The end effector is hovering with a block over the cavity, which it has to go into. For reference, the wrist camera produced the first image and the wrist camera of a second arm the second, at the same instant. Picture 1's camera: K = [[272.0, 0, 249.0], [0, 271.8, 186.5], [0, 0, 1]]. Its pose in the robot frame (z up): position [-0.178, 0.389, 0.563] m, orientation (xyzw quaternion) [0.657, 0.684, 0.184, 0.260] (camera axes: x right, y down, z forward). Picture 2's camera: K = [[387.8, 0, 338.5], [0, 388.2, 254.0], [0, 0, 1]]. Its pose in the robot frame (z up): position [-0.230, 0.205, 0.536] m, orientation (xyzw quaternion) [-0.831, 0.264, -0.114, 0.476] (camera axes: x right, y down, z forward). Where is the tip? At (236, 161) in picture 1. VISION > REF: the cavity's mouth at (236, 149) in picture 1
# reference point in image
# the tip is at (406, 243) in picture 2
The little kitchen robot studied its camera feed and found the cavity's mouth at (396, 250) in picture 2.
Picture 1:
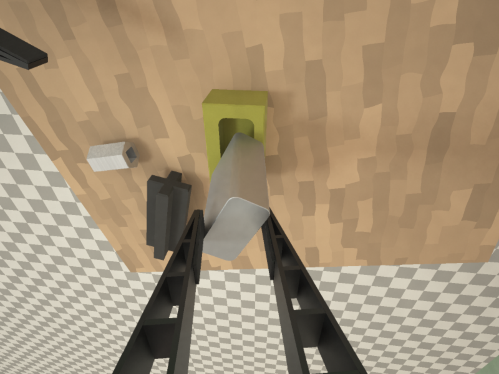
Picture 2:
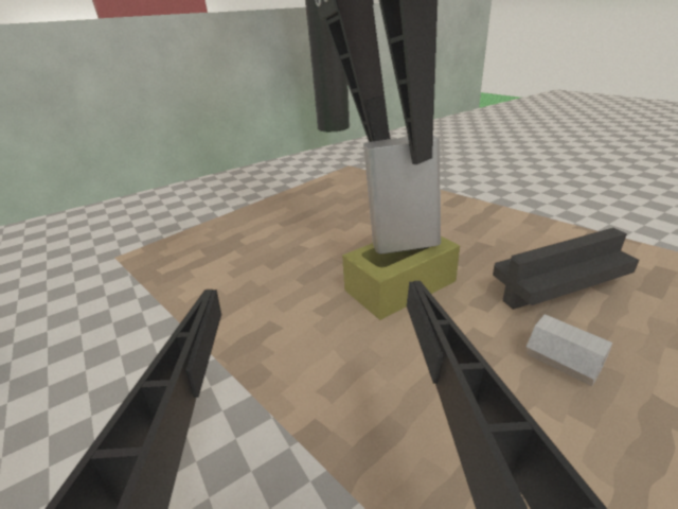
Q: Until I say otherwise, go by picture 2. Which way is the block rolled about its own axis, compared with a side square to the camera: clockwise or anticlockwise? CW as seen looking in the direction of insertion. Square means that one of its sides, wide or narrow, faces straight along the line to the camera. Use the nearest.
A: anticlockwise

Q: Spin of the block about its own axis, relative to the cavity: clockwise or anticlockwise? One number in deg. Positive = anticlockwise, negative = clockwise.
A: -28

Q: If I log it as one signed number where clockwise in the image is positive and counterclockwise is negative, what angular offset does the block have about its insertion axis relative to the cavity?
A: 28°

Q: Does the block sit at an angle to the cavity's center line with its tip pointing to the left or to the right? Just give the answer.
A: right

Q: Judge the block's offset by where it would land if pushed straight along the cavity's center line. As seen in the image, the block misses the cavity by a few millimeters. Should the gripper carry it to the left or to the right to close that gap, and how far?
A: To the left, 6.0 mm

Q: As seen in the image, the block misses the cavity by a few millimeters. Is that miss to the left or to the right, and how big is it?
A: To the right, 6.0 mm

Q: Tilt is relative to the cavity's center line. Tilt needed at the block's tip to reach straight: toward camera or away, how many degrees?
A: Away, 5°

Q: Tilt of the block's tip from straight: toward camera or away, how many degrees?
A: Toward, 5°

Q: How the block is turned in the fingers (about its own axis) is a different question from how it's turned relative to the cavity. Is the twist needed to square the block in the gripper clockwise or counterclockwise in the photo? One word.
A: counterclockwise

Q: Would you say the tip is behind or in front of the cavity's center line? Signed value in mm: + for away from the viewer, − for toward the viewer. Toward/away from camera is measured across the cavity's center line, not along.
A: 5.4

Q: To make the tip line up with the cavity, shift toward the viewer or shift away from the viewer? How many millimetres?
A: 5.4 mm toward
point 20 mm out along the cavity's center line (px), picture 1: (231, 165)
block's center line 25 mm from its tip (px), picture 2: (403, 205)
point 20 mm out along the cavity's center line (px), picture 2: (396, 221)
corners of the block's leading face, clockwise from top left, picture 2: (371, 241), (432, 232), (442, 245), (377, 254)
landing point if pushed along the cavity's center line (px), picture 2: (405, 245)
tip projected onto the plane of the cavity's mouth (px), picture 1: (237, 160)

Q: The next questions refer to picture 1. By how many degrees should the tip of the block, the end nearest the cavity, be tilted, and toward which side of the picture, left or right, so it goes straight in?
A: 7° to the right

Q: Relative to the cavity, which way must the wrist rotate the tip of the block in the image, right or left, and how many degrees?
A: Right, 7 degrees
